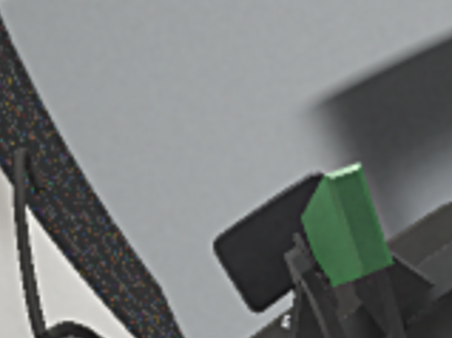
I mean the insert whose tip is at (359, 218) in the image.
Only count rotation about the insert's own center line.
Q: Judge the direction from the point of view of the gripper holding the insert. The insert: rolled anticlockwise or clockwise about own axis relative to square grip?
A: Anticlockwise
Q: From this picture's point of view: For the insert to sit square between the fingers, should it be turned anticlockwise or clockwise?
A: Anticlockwise
